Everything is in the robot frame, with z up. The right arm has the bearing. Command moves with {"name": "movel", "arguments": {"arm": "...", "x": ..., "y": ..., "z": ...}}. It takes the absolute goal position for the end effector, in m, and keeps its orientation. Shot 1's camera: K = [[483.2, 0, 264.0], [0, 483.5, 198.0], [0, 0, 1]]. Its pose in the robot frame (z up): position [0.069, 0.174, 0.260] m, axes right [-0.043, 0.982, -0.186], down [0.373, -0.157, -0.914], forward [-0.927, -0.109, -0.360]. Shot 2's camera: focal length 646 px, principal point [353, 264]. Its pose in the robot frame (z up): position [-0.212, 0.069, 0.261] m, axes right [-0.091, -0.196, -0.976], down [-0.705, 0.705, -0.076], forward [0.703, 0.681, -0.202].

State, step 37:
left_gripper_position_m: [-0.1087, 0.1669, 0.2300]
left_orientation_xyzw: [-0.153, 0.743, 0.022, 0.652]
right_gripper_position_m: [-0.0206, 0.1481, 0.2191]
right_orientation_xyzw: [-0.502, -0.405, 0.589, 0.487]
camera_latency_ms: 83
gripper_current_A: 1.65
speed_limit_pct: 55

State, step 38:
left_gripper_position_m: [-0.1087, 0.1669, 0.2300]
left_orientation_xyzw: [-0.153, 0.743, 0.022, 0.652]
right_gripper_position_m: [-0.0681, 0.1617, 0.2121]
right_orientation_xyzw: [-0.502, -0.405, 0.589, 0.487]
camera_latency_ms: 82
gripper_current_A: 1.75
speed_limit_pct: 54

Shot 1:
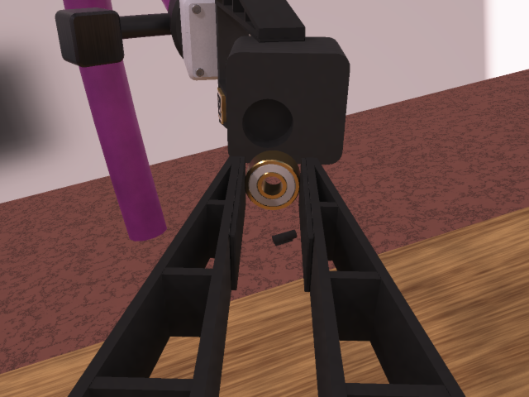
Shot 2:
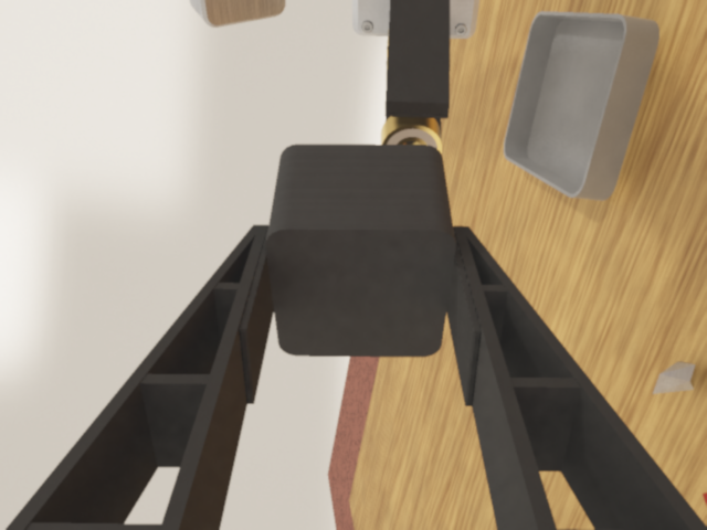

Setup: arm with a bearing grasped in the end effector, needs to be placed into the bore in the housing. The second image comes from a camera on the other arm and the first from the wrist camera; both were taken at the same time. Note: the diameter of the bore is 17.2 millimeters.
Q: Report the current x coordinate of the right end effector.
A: -0.0681 m

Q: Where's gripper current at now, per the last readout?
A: 1.75 A

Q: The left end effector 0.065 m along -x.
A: {"name": "movel", "arguments": {"arm": "left", "x": -0.1737, "y": 0.1669, "z": 0.2300}}

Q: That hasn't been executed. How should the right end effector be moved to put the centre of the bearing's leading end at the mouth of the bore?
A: {"name": "movel", "arguments": {"arm": "right", "x": -0.0883, "y": 0.1613, "z": 0.2235}}

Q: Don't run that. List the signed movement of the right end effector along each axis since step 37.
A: [-0.0475, 0.0136, -0.0070]
